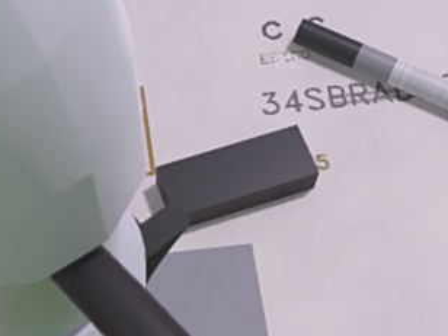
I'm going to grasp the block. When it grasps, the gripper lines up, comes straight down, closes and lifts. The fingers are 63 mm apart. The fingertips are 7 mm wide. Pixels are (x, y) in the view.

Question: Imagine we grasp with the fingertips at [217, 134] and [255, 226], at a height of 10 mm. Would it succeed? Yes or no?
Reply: Yes
